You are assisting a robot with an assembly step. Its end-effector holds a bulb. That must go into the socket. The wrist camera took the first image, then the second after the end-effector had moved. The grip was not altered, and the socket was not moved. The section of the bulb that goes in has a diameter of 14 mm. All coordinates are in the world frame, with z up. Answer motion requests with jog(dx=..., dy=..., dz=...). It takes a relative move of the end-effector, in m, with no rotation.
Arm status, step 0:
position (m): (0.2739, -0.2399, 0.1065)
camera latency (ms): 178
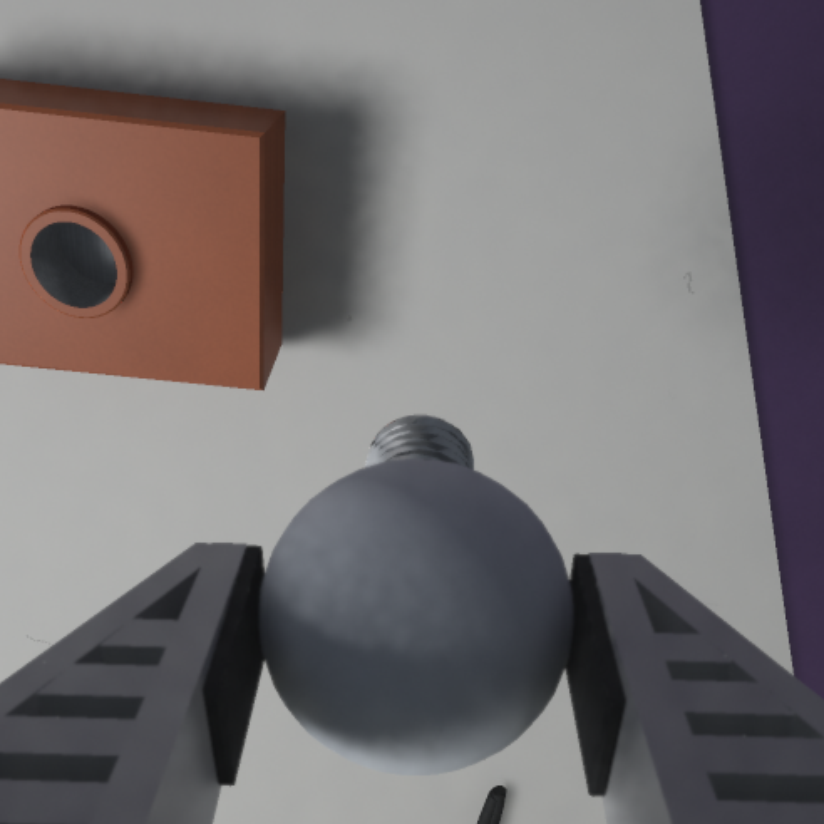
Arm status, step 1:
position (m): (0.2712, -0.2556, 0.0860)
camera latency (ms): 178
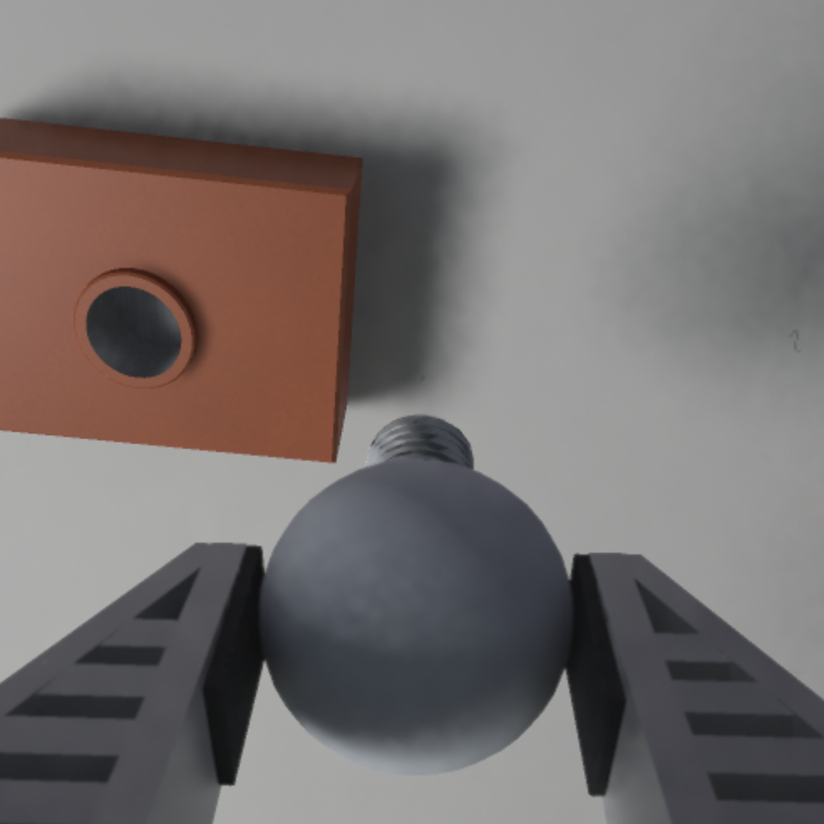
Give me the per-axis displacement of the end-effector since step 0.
(-0.0027, -0.0157, -0.0205)
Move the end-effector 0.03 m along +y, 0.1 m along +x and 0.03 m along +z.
jog(dx=0.1000, dy=0.0300, dz=0.0300)
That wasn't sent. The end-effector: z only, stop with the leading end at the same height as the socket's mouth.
jog(dx=0.0000, dy=0.0000, dz=-0.0299)
